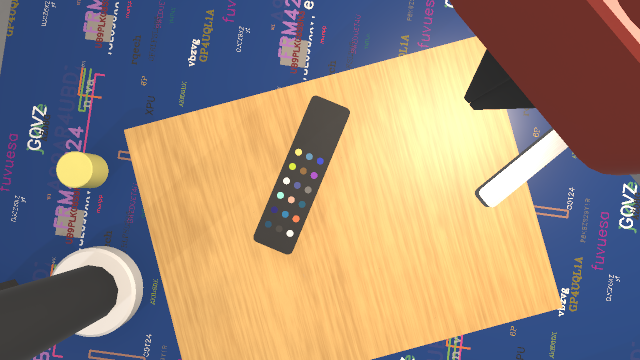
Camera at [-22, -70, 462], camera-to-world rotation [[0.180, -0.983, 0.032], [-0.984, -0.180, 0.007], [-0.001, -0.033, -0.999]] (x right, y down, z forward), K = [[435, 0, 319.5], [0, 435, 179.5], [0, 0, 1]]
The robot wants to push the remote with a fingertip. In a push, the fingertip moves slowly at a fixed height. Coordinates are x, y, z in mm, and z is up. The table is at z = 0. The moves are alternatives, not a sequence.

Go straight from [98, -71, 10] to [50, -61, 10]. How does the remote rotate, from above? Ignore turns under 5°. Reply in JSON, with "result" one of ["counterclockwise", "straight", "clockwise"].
{"result": "straight"}

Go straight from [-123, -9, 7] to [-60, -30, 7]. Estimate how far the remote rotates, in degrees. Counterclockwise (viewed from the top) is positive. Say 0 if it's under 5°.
0

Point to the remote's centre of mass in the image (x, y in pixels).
[302, 174]

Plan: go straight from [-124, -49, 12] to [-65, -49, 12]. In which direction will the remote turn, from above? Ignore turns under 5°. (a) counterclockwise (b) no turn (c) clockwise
b

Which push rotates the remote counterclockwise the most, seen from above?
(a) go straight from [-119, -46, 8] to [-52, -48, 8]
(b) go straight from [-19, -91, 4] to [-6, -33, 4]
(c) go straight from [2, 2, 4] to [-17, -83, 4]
(c)
